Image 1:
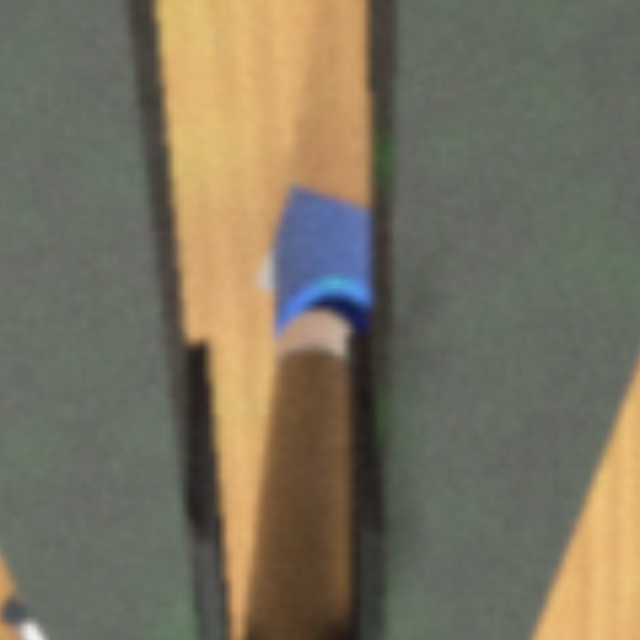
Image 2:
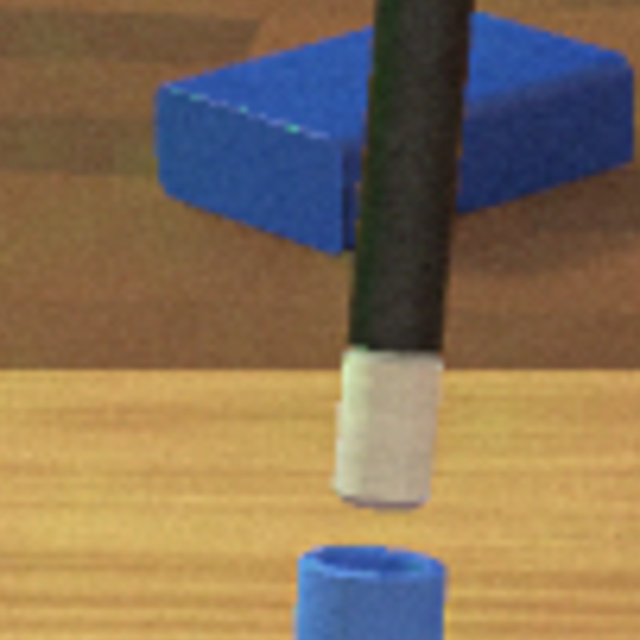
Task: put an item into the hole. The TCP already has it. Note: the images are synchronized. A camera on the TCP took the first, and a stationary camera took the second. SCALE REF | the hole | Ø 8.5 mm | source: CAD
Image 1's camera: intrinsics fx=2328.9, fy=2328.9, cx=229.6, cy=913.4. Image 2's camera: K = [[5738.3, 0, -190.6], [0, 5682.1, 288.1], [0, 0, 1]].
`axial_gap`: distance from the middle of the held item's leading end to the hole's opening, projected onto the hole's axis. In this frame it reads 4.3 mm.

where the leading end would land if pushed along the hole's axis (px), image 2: (377, 555)
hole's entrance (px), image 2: (373, 560)
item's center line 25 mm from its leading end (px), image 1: (310, 425)
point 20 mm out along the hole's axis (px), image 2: (390, 319)
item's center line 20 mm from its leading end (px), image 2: (401, 263)
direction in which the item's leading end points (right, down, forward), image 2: [-0.07, 0.99, 0.12]
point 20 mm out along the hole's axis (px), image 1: (341, 396)
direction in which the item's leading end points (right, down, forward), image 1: [0.05, -0.49, 0.87]
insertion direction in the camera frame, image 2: [-0.05, 0.98, 0.16]
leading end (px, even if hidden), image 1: (315, 348)
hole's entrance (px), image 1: (334, 336)

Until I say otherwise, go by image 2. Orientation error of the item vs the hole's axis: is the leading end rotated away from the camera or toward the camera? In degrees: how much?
3 degrees toward

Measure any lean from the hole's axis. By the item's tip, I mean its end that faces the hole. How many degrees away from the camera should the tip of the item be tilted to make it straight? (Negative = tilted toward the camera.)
3°
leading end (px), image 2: (380, 504)

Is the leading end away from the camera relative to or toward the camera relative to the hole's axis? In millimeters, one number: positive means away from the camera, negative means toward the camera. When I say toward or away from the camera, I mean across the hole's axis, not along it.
2.0

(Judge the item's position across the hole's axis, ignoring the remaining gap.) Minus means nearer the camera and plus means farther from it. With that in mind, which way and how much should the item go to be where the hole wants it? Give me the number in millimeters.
-2.0 mm
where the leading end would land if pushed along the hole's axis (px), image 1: (314, 336)
